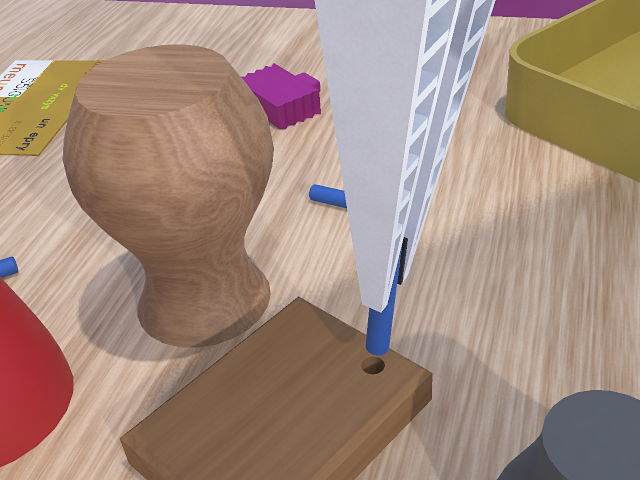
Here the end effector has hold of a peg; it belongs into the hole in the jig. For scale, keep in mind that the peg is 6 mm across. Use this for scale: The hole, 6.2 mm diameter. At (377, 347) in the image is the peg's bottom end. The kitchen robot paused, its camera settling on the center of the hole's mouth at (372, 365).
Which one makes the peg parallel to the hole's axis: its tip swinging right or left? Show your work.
Tip at (377, 347)
10 mm back along its center line: (380, 321)
If it were straight, that would be at (375, 319)
The difference has a component of 4.2 px right
At about 4.08 px/mm, that's 4.2 / 4.08 = 1.0 mm
Its back end leans asin(1.0 / 10) = 6° that way, so its tip points left
Final answer: Right
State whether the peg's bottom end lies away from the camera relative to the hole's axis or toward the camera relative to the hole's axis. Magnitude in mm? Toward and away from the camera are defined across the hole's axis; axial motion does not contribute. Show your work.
Tip at (377, 347), hole at (372, 365)
Gap along the axis ≈ 9.2 mm
Pushed straight in, it lands at (378, 372)
Its miss has a component of 6.9 px toward the camera
Scale that way ≈ 2.87 px/mm
Offset = 6.9 / 2.87 = 2.4 mm
Final answer: Toward, 2.4 mm
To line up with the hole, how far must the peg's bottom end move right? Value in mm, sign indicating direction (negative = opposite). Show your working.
Tip at (377, 347), hole at (372, 365)
Gap along the axis ≈ 9.2 mm
Pushed straight in, it lands at (378, 372)
Its miss has a component of 5.2 px right
Scale that way ≈ 3.83 px/mm
Offset = 5.2 / 3.83 = 1.4 mm
Final answer: -1.4
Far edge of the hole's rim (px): (372, 356)
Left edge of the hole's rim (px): (361, 365)
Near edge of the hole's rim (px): (373, 374)
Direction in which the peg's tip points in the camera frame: [-0.02, 0.74, 0.67]
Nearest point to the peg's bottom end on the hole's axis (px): (371, 340)
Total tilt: 7 degrees
